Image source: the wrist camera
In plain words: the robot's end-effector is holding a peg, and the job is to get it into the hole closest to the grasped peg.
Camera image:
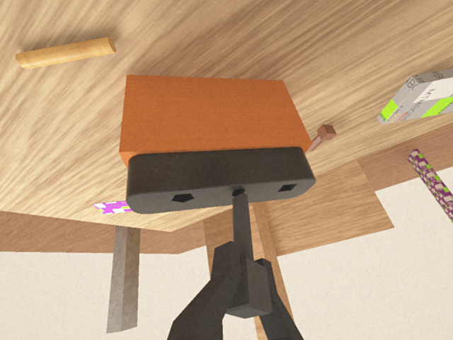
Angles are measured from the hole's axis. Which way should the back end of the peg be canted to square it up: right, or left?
It should be canted right.
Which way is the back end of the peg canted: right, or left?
It's canted left.
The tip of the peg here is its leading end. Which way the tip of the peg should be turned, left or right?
It should be turned to the left.
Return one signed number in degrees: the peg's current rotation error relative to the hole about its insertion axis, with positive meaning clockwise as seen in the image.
39
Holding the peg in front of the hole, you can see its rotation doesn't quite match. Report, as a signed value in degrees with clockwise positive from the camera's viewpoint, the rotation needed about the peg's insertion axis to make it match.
-39 degrees
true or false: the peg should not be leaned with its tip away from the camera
true
